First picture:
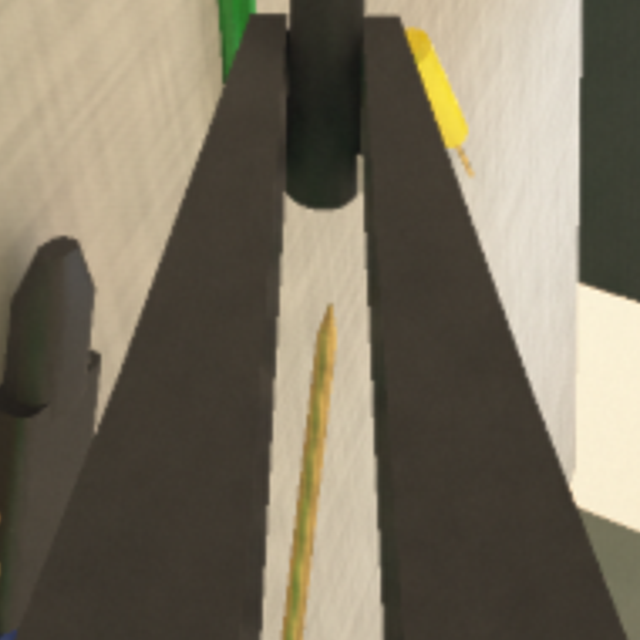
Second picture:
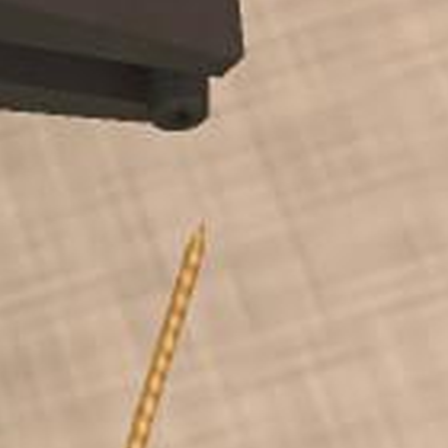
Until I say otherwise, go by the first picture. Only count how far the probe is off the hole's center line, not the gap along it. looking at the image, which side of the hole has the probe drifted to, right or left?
right
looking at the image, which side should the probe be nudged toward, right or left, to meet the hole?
left
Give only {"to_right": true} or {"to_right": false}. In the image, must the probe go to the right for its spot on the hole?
{"to_right": false}
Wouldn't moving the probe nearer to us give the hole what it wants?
Yes
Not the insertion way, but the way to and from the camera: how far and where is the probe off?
2.2 mm too far from the camera
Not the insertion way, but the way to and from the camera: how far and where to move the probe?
2.2 mm closer to the camera
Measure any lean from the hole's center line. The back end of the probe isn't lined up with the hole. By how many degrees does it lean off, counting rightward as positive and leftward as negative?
-5°
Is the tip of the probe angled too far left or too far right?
Too far right
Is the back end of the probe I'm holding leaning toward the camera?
Yes.
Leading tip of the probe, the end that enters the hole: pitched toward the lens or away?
Away
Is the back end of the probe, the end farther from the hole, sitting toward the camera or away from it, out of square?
Toward the camera
